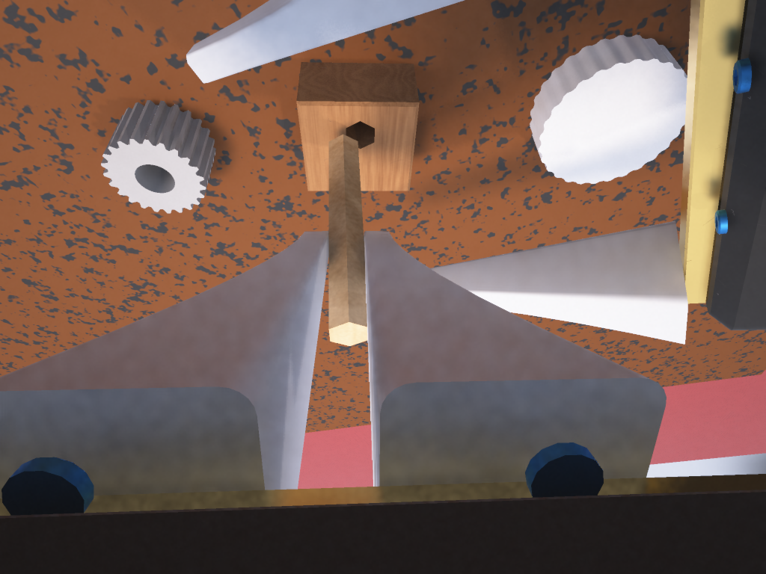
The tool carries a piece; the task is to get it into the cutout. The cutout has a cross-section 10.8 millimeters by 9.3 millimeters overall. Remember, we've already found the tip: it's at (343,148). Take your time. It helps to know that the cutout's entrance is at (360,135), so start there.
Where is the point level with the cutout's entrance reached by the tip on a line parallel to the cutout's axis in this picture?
(343,135)

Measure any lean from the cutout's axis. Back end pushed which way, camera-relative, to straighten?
Away from the camera.

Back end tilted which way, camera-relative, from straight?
Toward the camera.

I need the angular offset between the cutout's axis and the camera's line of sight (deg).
36°

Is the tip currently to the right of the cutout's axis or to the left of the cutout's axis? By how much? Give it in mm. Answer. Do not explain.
left, 5 mm

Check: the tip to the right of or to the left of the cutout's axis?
left

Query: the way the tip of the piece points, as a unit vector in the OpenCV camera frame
[-0.07, -0.79, 0.60]

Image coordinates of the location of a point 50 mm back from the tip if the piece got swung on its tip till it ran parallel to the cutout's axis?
(341,273)

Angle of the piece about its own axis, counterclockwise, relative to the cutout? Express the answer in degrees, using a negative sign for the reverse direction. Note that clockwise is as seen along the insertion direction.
0

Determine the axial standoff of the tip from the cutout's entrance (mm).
7 mm

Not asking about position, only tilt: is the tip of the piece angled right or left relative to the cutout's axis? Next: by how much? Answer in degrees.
left, 2°

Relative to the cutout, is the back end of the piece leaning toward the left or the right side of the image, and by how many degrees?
Toward the right side, 2 degrees

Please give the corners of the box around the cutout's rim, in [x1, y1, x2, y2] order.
[345, 121, 374, 148]

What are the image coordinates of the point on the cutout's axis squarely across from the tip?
(360,148)

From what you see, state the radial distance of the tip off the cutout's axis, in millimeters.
5 mm
